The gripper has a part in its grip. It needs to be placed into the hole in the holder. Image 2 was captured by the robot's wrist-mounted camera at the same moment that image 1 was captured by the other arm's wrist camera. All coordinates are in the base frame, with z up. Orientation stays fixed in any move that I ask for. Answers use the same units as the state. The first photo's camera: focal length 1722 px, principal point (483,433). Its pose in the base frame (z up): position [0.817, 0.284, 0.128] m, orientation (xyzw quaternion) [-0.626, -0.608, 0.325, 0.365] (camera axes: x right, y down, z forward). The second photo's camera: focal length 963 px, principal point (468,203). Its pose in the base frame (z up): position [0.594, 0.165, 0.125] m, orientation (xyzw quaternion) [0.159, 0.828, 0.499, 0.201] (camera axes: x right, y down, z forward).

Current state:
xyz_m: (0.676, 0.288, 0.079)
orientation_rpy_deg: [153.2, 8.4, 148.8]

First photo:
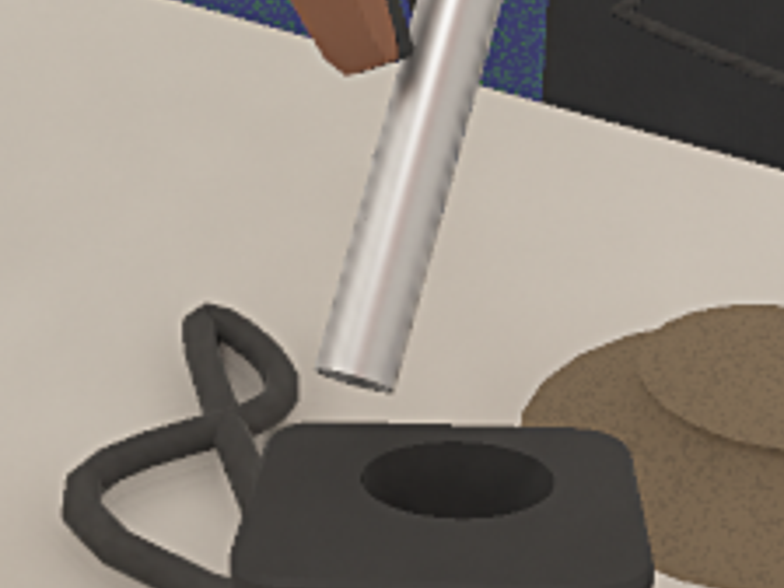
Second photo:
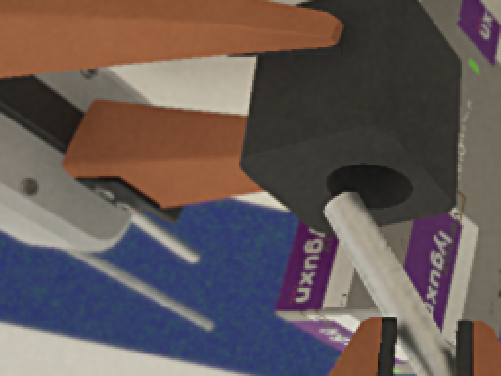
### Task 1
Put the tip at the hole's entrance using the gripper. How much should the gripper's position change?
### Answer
(0.002, 0.009, -0.008)
